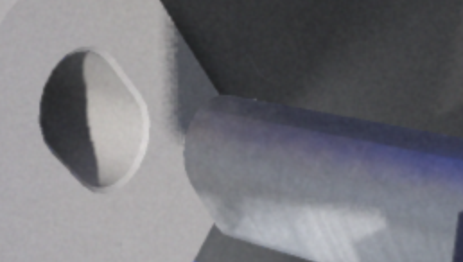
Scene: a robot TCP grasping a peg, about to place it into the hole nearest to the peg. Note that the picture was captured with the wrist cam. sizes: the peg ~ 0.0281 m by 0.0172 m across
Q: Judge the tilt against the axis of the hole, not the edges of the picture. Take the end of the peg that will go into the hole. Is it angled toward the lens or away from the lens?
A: Away from the lens
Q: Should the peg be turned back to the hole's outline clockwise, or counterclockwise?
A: counterclockwise
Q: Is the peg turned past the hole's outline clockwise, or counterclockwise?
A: clockwise
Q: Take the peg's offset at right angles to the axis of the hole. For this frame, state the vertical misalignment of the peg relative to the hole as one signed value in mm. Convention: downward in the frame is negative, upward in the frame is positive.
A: -1.4 mm
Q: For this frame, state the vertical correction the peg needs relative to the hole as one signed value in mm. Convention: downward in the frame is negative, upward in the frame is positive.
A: +1.4 mm
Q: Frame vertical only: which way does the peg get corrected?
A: Toward the top
